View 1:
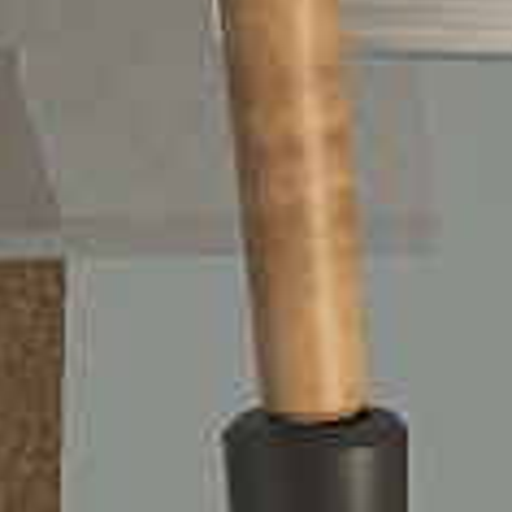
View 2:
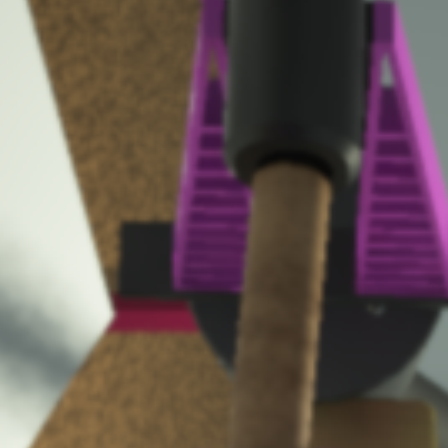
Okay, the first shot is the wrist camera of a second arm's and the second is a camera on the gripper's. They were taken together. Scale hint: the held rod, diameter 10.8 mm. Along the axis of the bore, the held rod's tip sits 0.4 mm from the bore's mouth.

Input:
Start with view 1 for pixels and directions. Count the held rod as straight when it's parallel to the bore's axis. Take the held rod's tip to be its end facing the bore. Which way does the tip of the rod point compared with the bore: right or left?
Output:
Right
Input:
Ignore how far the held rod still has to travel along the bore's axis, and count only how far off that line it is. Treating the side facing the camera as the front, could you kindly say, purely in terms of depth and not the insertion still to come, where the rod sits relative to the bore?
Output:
In front of it
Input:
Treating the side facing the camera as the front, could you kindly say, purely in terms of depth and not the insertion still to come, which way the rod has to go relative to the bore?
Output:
Toward the back
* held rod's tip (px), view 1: (314, 414)
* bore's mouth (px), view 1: (319, 415)
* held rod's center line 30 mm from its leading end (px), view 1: (285, 83)
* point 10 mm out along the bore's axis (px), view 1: (316, 315)
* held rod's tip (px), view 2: (292, 178)
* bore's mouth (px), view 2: (294, 170)
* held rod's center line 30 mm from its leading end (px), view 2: (273, 383)
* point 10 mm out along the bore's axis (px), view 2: (292, 238)
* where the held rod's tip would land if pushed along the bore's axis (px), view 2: (292, 175)
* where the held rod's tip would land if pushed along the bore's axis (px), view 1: (314, 418)
